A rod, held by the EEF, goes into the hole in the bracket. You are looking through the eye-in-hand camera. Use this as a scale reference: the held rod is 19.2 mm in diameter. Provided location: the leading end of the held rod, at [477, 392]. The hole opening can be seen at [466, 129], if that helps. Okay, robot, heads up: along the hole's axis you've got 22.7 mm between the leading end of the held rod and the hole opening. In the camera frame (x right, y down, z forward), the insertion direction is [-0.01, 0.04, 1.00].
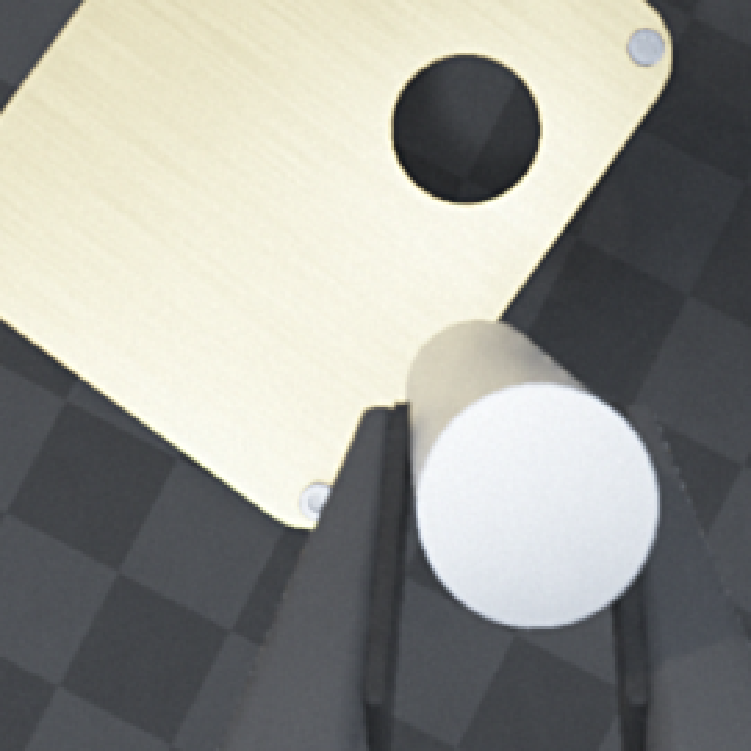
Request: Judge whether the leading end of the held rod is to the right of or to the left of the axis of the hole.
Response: right
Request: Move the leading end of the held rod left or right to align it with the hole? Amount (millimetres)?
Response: left, 2.2 mm
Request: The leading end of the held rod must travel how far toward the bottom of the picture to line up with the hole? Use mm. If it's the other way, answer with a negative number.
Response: -36.0
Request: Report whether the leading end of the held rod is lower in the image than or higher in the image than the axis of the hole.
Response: lower
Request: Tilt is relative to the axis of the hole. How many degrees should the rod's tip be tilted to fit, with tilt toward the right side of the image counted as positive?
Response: 5°
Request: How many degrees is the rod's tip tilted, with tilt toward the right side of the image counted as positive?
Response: -5°
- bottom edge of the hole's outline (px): [465, 206]
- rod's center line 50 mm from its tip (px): [508, 449]
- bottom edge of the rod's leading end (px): [477, 465]
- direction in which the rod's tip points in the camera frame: [-0.09, 0.04, 0.99]
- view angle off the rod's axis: 7 degrees
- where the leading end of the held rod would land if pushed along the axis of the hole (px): [480, 374]
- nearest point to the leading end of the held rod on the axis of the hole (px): [461, 119]
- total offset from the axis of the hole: 36.0 mm
